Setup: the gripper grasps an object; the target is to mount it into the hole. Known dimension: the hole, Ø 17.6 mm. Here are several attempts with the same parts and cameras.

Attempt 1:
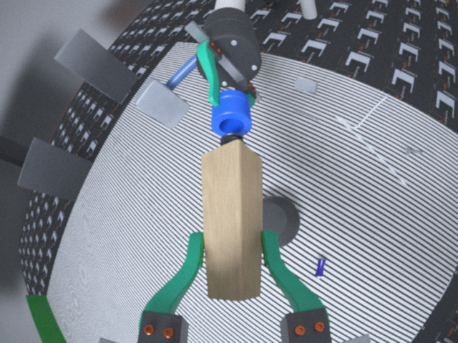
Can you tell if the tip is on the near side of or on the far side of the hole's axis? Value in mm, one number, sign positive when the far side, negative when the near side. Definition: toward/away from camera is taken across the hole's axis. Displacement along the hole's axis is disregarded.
0

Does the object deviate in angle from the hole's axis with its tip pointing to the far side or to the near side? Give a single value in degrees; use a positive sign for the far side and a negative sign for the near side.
0.0

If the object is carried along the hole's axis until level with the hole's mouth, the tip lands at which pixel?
(231, 126)

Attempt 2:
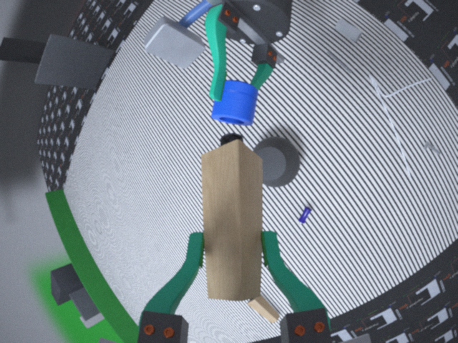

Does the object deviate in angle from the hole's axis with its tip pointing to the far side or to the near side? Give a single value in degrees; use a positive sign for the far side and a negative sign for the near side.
31.3

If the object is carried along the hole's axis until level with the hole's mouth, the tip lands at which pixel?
(235, 121)

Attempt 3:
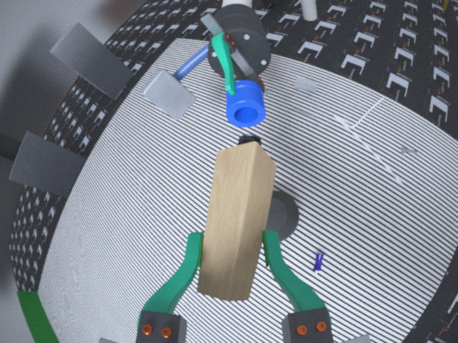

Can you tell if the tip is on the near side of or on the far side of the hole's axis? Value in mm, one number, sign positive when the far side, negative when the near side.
2

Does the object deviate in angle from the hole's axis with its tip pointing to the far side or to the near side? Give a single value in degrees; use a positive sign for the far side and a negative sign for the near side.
1.6

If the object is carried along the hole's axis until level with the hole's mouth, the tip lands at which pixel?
(248, 116)

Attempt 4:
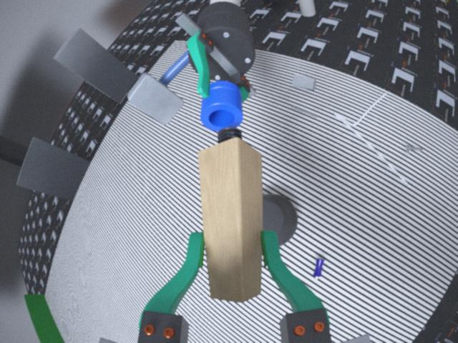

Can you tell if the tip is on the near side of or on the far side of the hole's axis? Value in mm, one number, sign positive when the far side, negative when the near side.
0

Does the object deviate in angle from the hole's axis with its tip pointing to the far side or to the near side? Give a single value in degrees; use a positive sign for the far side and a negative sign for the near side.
-7.2

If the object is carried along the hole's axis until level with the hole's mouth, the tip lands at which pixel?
(229, 118)

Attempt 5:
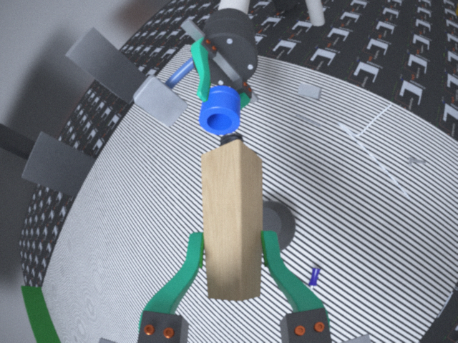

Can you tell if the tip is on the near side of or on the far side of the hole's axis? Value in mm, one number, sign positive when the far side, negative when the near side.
3

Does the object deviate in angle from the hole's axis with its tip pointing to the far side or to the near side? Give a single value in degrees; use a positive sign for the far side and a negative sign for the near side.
-1.5

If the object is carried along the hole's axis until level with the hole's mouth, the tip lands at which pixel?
(232, 126)

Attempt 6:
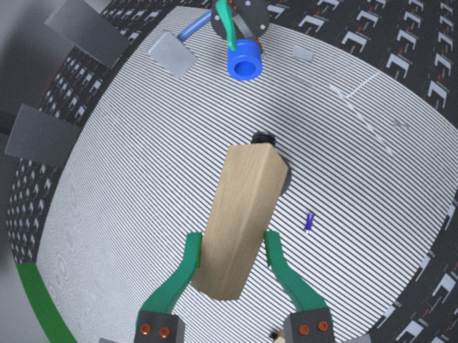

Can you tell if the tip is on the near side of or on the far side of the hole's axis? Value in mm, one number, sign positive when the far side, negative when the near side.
0

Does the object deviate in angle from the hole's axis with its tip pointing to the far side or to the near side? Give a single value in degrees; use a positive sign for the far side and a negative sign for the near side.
4.4

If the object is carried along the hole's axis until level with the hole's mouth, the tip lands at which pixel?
(257, 68)

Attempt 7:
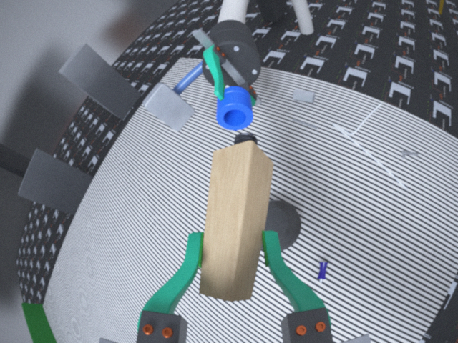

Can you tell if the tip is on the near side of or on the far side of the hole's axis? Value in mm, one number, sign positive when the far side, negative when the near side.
-6

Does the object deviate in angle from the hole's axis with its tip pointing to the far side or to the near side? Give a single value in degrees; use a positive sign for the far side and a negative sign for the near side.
-5.3

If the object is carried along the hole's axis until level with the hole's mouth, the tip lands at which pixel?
(243, 112)
